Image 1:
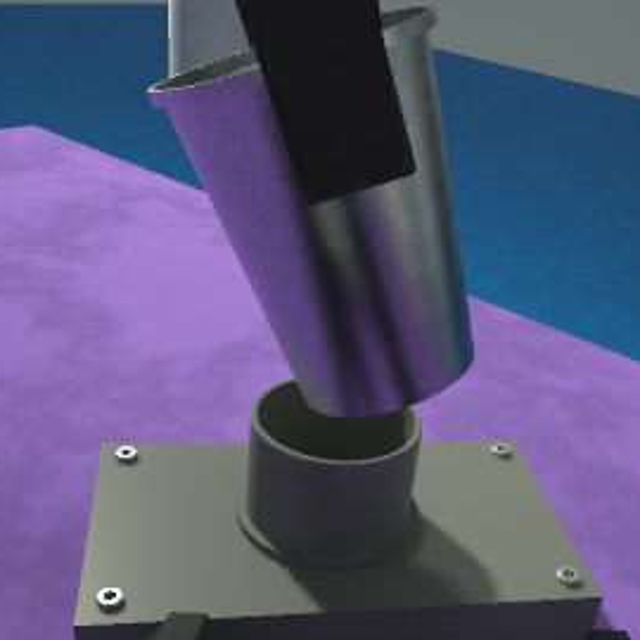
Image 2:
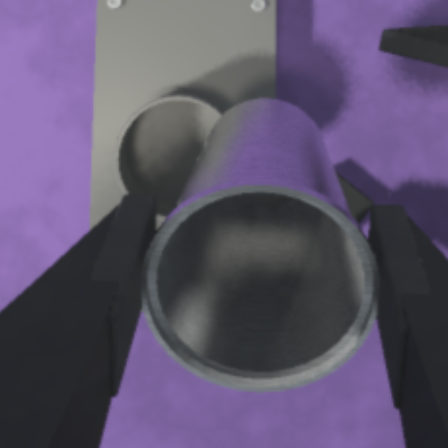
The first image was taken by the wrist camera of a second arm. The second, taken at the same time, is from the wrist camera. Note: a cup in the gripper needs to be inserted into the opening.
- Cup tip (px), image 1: (388, 370)
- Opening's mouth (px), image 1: (337, 415)
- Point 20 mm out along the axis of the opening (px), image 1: (347, 324)
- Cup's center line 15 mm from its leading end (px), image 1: (363, 287)
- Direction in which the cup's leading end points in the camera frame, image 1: [0.25, 0.86, 0.44]
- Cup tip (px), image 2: (265, 154)
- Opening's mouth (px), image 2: (177, 158)
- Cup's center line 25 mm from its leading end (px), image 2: (263, 209)
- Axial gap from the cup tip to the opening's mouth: 22 mm
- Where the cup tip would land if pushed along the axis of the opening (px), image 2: (257, 145)
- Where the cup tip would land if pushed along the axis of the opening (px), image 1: (373, 480)

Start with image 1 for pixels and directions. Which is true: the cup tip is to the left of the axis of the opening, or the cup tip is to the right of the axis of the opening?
Right

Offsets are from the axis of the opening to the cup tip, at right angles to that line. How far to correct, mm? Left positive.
8 mm

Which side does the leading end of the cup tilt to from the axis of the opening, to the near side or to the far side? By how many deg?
1.6 deg to the near side

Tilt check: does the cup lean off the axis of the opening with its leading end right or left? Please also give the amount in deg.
22.0 deg right

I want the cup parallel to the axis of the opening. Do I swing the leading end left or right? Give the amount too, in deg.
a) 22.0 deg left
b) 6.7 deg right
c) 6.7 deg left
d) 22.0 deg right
a

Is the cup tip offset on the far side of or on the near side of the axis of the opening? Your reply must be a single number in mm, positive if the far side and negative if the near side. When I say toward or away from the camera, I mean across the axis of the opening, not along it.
-21

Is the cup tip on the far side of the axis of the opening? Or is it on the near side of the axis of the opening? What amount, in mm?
21 mm to the near side
